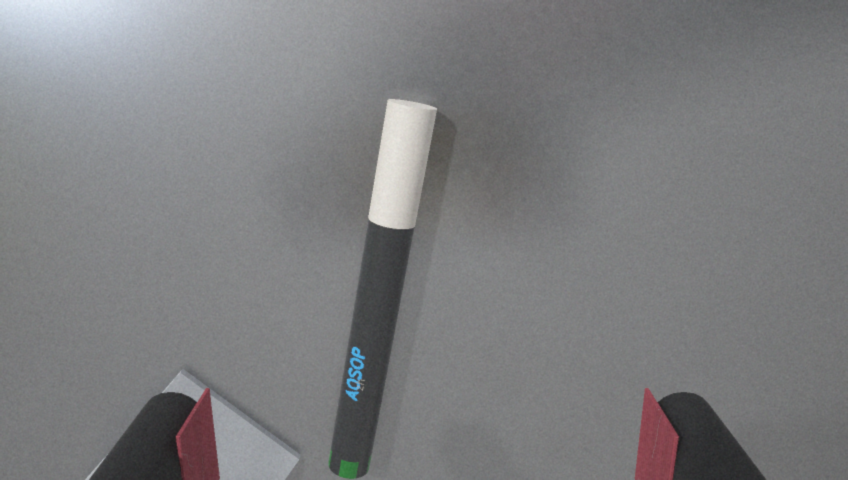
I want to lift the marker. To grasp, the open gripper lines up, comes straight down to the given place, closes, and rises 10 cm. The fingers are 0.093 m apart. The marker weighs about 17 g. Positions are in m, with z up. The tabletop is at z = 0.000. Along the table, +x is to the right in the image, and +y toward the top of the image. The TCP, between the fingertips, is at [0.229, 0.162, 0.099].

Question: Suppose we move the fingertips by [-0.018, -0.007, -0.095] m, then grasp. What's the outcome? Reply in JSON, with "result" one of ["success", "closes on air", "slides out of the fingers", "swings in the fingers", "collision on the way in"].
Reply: {"result": "success"}
